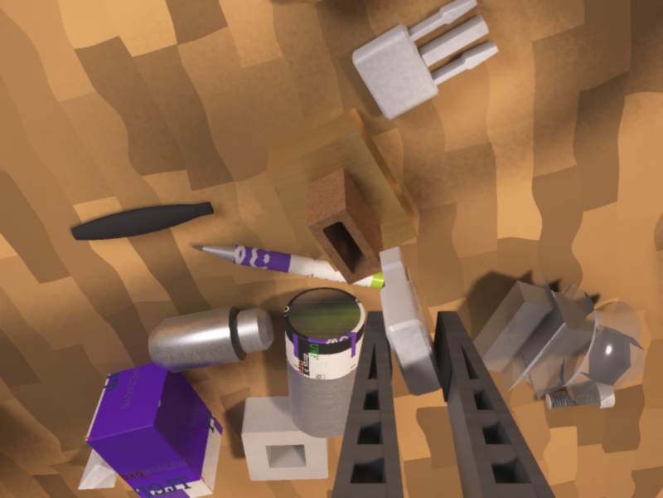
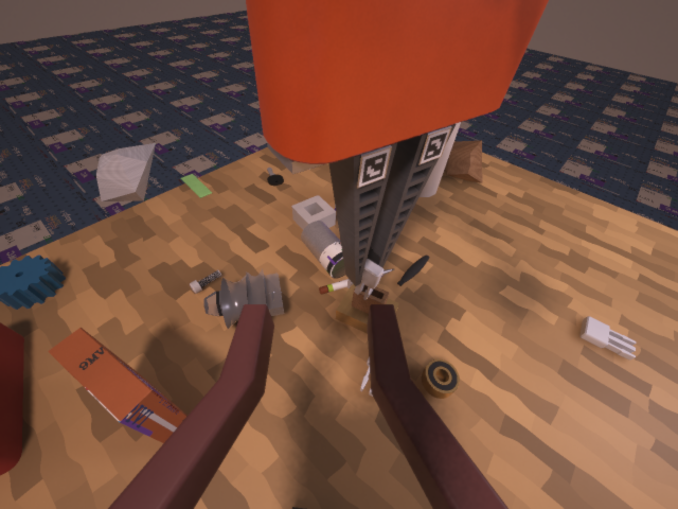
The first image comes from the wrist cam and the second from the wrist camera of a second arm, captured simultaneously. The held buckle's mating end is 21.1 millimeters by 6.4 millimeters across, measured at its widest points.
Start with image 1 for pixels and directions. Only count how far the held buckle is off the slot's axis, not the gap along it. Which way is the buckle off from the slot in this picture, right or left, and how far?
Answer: Right, 15 mm

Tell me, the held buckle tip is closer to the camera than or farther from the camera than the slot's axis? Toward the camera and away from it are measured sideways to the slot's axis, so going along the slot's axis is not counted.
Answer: farther

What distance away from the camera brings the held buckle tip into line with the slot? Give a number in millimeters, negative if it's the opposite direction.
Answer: -3

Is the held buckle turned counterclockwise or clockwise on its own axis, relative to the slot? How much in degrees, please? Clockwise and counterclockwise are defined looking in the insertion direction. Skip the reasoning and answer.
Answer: 9 degrees clockwise

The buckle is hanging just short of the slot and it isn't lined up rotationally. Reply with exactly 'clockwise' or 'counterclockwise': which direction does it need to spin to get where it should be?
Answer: counterclockwise

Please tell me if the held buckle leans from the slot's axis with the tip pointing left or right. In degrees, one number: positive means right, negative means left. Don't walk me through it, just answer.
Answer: -1

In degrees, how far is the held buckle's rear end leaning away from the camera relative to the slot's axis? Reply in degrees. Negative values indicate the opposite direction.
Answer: -7

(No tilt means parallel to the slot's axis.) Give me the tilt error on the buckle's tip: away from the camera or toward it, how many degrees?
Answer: Away from the camera, 7°

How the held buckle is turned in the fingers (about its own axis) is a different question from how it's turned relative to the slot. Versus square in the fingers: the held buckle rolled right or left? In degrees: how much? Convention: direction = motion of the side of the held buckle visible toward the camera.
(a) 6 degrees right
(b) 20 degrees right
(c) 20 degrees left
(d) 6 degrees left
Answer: c
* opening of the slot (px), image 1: (347, 248)
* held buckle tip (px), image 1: (398, 273)
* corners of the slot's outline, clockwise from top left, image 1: (321, 229), (341, 220), (372, 267), (353, 275)
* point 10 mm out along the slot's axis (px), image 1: (348, 268)
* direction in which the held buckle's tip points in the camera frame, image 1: [-0.02, -0.51, 0.86]
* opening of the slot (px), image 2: (371, 291)
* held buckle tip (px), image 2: (358, 291)
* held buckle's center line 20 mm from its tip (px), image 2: (362, 278)
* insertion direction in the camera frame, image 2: [-0.04, 0.66, 0.75]
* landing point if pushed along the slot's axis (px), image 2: (357, 299)
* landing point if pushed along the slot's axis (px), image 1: (394, 250)

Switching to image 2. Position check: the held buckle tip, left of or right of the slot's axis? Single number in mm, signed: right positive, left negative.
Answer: -11

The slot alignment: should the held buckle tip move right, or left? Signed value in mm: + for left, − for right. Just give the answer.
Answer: -11
